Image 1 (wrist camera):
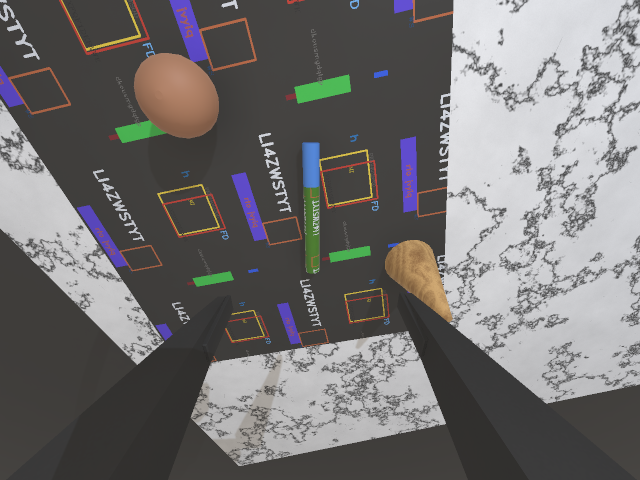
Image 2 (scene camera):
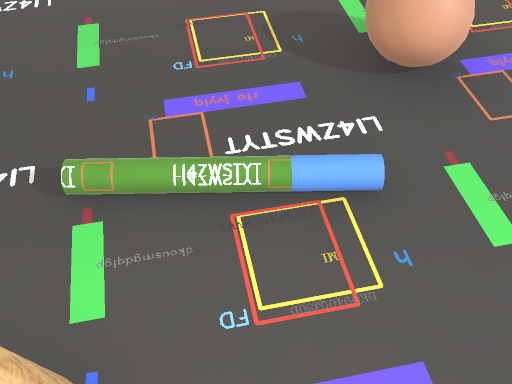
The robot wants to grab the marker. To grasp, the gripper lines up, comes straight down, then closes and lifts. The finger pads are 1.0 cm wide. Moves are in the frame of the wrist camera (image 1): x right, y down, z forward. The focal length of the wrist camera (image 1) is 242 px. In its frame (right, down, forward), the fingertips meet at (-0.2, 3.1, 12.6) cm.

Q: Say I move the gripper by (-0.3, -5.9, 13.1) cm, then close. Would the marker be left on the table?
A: No.

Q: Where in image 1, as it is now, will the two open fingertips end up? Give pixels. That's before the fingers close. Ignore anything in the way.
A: (274, 214) and (355, 213)

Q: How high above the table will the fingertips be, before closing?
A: 0.8 cm
